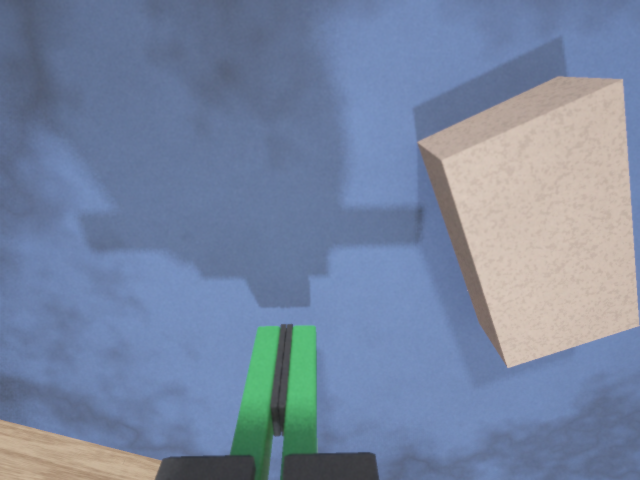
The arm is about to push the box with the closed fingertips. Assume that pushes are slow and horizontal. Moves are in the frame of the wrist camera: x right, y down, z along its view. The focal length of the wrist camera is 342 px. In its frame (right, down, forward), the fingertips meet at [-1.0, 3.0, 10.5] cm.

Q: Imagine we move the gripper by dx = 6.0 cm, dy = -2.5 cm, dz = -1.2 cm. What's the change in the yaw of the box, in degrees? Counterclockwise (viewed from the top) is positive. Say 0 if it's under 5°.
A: 0

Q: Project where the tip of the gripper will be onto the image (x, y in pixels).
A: [503, 256]

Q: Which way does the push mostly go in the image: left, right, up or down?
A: right

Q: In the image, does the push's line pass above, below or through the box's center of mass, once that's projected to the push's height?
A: Through it

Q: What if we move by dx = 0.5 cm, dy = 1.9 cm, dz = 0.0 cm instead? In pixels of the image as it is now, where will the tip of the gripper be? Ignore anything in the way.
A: [304, 400]

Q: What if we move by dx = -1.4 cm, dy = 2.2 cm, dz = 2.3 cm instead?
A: [257, 378]
